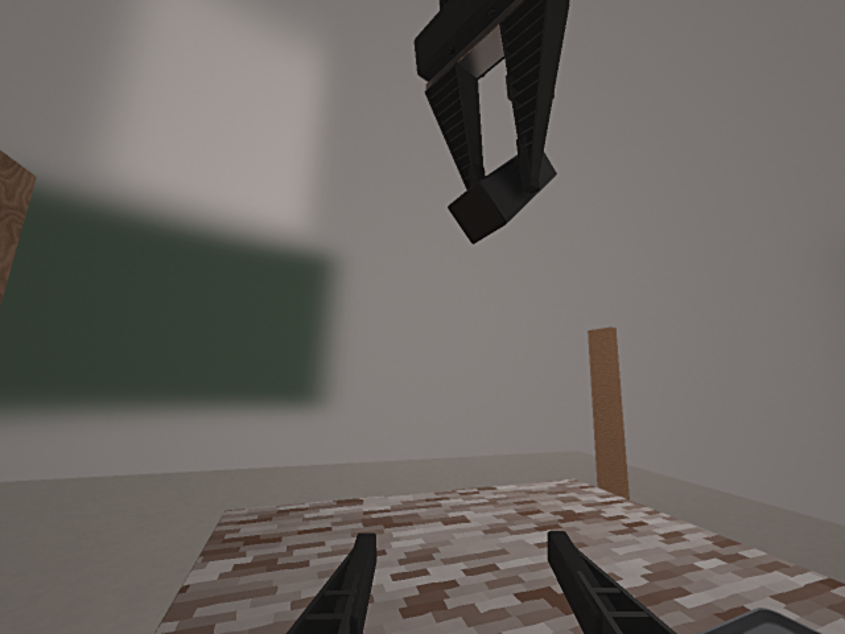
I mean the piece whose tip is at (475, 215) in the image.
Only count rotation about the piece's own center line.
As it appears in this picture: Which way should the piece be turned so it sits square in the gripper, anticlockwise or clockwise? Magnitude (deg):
Clockwise, 10°
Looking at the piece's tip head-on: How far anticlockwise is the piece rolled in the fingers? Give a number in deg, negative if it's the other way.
10
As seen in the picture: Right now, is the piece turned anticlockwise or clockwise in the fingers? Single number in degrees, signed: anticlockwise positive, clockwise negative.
10
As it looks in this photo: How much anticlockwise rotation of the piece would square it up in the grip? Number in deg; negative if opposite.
-10
